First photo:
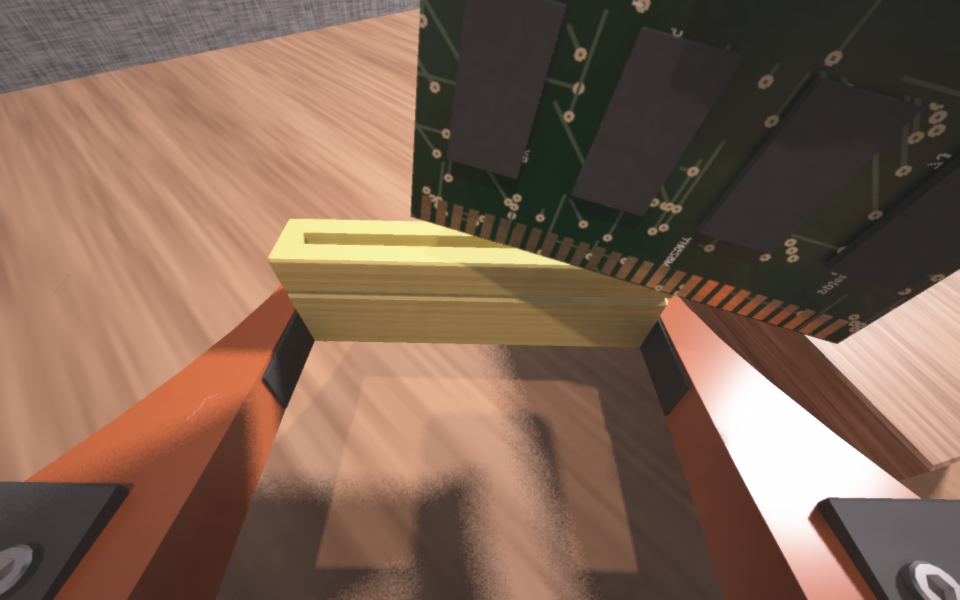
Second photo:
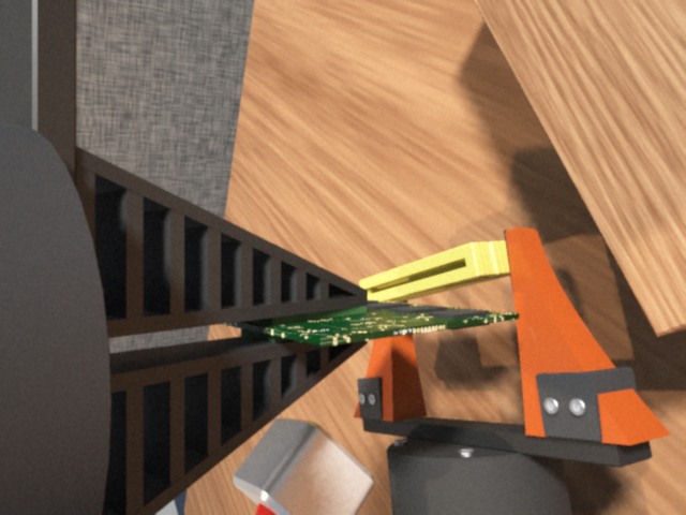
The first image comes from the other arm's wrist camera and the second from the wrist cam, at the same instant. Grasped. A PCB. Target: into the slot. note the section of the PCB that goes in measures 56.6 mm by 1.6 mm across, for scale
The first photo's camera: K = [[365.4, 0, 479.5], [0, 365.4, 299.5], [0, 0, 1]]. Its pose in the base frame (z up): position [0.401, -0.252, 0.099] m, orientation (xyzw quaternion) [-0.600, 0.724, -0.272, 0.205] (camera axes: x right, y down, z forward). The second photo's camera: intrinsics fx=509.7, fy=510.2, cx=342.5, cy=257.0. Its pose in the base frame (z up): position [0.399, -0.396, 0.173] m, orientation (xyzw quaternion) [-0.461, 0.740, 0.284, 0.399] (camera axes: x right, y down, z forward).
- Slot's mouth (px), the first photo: [479, 241]
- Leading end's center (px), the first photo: [620, 276]
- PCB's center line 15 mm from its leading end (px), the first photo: [690, 172]
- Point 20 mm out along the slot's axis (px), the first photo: [482, 114]
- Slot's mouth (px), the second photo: [408, 279]
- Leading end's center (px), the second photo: [437, 308]
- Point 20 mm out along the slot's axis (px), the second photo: [361, 283]
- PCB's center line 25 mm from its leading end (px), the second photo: [379, 313]
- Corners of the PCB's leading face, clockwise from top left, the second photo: [377, 299], [516, 312], [516, 318], [377, 304]
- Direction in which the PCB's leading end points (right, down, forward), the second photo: [0.77, 0.00, 0.64]
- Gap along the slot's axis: 5 mm
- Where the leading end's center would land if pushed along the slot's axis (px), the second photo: [450, 306]
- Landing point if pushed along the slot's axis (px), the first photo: [608, 302]
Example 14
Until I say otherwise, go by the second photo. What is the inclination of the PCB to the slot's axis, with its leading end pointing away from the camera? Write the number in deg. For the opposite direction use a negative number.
+9
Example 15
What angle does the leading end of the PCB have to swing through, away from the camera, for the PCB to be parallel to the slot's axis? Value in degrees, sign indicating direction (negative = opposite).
-9
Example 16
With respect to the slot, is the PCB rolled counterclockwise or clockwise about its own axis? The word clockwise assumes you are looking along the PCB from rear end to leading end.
Clockwise
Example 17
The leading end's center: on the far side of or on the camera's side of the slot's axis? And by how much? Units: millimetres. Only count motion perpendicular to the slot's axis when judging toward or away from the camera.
19 mm to the camera's side
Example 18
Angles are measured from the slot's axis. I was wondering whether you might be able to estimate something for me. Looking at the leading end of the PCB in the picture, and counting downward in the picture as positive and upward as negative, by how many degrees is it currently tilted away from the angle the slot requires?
+2°
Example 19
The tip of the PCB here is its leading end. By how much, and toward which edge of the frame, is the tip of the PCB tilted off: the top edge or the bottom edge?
2° toward the bottom edge
